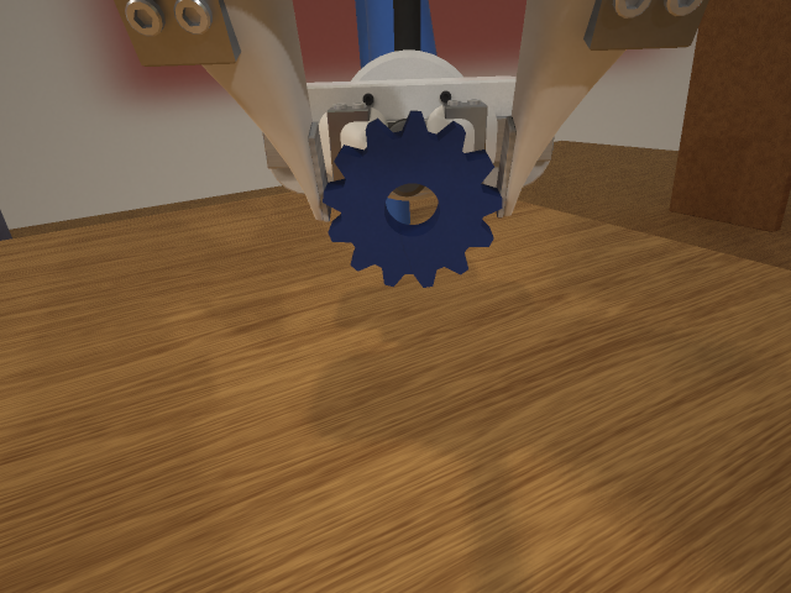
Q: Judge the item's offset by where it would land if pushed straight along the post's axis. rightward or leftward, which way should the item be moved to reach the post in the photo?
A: leftward
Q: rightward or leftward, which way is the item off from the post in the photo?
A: rightward
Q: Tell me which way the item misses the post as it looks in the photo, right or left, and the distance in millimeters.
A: Right, 1.5 millimeters
